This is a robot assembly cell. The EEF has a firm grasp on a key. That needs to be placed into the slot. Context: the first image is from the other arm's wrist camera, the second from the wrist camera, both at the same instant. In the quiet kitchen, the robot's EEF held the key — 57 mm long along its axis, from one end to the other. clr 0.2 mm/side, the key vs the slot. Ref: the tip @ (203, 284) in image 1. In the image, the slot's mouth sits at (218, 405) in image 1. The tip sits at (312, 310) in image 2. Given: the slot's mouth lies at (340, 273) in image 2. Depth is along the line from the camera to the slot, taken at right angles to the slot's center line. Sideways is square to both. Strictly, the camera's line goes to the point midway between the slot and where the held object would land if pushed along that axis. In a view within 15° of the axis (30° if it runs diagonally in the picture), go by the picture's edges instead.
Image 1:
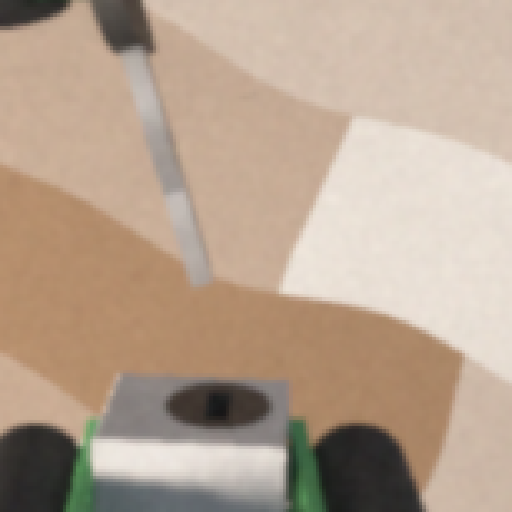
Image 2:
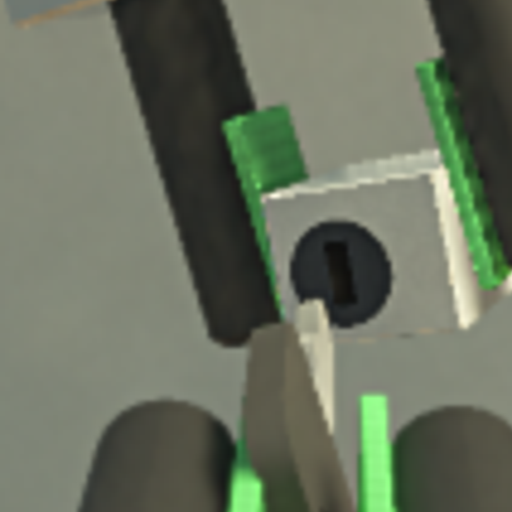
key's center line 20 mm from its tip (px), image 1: (157, 133)
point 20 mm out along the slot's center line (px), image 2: (280, 305)
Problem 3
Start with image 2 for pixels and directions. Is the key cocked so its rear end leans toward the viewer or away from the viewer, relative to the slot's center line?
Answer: toward
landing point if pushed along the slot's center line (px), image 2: (358, 284)
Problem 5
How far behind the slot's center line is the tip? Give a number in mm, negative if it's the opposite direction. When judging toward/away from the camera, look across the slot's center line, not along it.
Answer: -1.5
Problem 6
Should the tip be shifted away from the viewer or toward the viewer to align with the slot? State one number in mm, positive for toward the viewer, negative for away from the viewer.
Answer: -1.5
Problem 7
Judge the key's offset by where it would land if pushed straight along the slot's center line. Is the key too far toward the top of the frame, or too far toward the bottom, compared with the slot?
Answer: Too far toward the bottom
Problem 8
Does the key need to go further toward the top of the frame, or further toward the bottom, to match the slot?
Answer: Further toward the top
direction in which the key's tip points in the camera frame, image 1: [0.28, 0.96, 0.06]
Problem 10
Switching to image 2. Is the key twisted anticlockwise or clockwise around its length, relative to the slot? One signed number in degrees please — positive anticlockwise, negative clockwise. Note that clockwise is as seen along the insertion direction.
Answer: 3
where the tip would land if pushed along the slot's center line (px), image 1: (203, 398)
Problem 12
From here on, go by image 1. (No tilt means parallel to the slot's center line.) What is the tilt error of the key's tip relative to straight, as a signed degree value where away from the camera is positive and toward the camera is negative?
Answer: -16°
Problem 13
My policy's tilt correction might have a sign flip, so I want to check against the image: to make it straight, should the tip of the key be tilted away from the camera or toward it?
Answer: The tip should be tilted away from the camera.
